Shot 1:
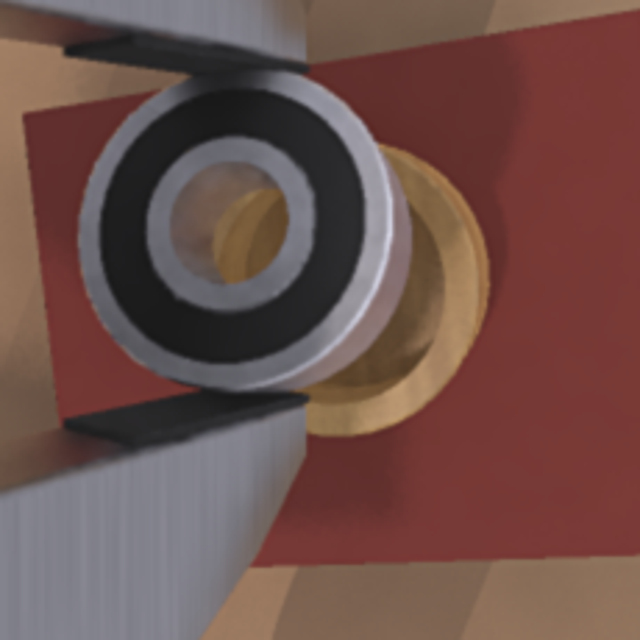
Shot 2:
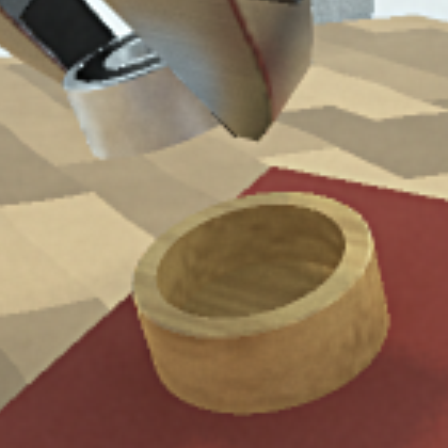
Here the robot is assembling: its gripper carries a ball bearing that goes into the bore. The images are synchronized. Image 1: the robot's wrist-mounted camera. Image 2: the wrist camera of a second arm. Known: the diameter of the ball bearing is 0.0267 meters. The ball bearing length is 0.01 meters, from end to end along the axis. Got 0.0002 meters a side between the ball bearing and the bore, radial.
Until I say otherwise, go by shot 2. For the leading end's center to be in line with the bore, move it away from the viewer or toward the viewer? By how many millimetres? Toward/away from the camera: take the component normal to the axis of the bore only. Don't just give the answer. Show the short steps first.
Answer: Shot 2: leading end at (181, 111), bore at (249, 258)
Shot 1: leading end at (266, 243), bore at (327, 286)
Let g be the gap along the axis, d the offset away from shot 2's camera, and s the offset to the right in shot 2
s ≈ -3.7 mm
In shot 2 it looks 21.6 mm out along the axis: 0.83 g + 0.55 d + 0.01 s = 21.6
In shot 1 it looks 3.7 mm out along the axis: 0.27 g - 0.83 d - 0.49 s = 3.7
Solving: g = 22.7 mm, d = 5.1 mm
Final answer: Toward, 5.1 mm

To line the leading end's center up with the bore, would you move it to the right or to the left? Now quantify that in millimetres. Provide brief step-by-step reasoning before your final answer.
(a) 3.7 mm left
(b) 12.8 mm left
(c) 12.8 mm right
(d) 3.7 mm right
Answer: Leading end at (181, 111), bore at (249, 258)
Gap along the axis ≈ 22.5 mm
Pushed straight in, it lands at (218, 246)
Its miss has a component of 25.9 px to the left
Scale that way ≈ 7.07 px/mm
Offset = 25.9 / 7.07 = 3.7 mm
Final answer: d

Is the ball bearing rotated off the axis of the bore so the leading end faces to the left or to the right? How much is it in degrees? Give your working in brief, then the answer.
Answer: Leading end at (181, 111)
10 mm back along its center line: (153, 45)
If it were straight, that would be at (163, 46)
The difference has a component of 9.4 px to the left
At about 7.54 px/mm, that's 9.4 / 7.54 = 1.2 mm
Its rear end leans asin(1.2 / 10) = 7° that way, so its leading end points to the right
Final answer: Right, 7°

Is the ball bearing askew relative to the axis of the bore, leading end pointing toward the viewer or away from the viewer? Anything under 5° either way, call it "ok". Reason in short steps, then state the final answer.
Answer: If it were straight, the ball bearing would be seen about 63° from end-on
It's seen about 74° from end-on
Its rear end leans 74 - 63 = 11° away from the viewer, so its leading end points toward the viewer
Final answer: Toward
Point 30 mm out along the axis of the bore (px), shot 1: (236, 323)
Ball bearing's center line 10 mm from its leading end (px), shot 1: (229, 222)
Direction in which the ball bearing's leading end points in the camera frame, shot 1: [0.23, 0.21, 0.95]
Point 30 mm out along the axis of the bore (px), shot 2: (199, 71)
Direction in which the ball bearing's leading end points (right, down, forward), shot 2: [0.39, 0.87, 0.31]
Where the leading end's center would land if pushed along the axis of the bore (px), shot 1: (328, 232)
